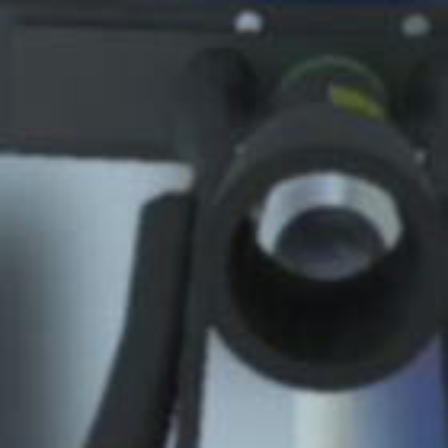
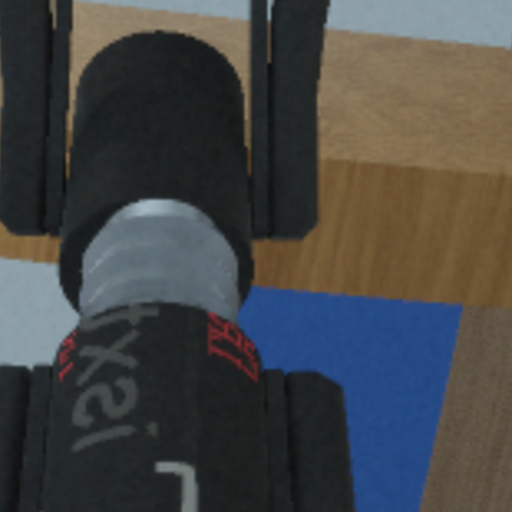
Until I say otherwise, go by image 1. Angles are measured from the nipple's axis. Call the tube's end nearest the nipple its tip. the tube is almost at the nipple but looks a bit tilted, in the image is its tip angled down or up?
its tip is angled down.
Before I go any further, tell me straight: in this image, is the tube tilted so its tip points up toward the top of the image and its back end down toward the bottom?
No
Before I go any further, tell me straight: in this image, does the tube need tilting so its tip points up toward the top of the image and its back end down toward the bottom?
Yes
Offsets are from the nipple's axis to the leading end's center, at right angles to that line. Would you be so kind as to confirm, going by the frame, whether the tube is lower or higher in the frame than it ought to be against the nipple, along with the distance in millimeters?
Higher, 7.4 mm
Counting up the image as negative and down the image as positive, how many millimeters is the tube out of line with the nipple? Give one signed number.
-7.4 mm
